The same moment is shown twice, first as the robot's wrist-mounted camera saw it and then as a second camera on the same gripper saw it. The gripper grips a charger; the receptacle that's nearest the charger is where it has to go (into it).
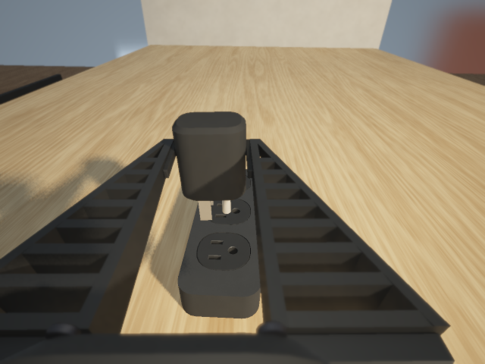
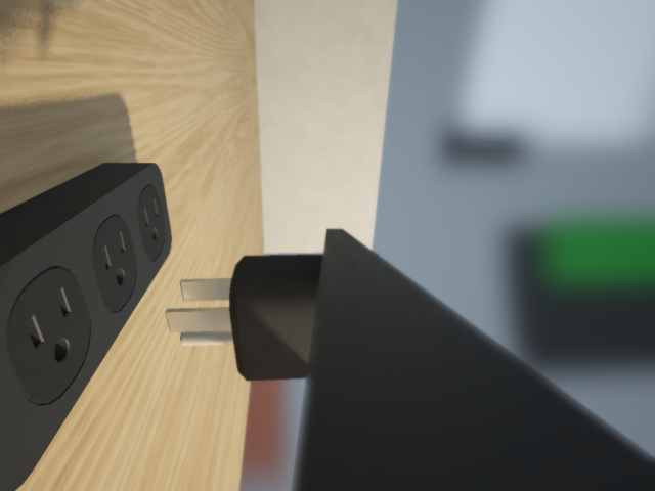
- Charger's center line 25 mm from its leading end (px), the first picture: (213, 175)
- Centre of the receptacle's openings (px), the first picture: (223, 249)

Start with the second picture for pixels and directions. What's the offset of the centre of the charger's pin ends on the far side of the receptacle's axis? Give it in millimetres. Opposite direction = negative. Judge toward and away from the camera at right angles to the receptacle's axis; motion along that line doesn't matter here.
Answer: -3
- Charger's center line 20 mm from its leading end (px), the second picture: (254, 317)
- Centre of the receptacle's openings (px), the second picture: (56, 333)

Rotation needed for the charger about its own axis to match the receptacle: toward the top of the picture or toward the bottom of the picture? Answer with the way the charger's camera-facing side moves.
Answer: Up

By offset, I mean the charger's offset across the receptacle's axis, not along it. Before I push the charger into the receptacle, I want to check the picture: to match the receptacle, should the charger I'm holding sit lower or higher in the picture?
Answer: lower

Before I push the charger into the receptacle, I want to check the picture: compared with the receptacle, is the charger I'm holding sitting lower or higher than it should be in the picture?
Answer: higher
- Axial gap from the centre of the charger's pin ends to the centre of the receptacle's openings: 32 mm
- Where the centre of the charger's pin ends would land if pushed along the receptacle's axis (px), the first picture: (218, 250)
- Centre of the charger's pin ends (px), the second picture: (178, 320)

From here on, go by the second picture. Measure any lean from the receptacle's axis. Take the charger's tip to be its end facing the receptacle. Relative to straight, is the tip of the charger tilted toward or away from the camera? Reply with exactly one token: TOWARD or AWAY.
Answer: AWAY

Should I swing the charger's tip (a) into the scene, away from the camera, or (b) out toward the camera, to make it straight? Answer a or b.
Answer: b
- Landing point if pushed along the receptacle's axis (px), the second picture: (50, 324)
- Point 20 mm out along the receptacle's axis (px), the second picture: (135, 330)
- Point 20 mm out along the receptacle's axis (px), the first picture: (223, 226)
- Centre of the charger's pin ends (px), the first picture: (216, 211)

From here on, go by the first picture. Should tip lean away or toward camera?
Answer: toward

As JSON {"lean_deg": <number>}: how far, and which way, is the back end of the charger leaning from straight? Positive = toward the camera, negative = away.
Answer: {"lean_deg": 1.5}
